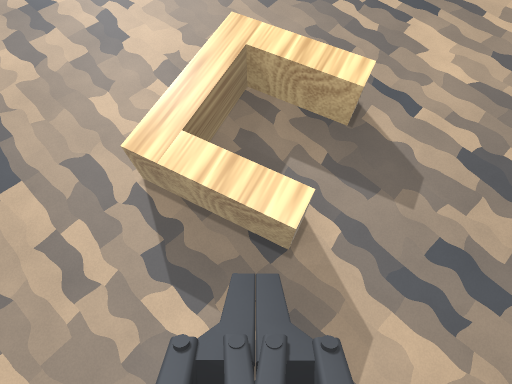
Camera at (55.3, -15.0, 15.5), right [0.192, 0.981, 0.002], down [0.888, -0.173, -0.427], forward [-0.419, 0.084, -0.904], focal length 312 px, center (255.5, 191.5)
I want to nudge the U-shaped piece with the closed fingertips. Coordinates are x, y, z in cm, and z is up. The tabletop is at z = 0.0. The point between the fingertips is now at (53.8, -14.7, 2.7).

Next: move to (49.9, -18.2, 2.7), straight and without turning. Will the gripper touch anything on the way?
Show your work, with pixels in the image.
Path of the gripper's tip: (255, 294) to (159, 219)
Height above the table: 2.7 cm to 2.7 cm
Nothing is in the way.
Answer: No

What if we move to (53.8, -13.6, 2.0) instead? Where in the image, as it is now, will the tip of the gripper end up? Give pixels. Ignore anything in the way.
(281, 291)
